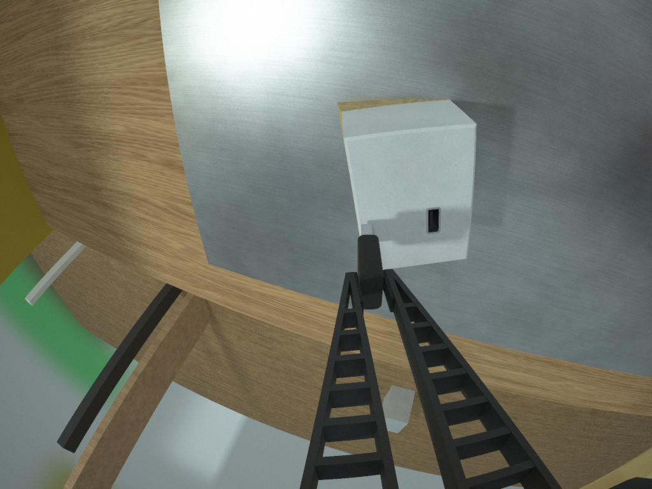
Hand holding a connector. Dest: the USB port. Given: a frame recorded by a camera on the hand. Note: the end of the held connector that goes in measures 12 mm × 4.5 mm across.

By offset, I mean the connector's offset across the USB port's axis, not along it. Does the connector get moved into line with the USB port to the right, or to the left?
right

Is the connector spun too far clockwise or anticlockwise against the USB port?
clockwise

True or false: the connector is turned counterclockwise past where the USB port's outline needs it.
False

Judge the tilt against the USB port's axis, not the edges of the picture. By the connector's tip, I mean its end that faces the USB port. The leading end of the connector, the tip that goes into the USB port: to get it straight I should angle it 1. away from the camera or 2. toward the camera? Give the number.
2

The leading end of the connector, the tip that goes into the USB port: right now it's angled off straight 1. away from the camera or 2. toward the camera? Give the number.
1
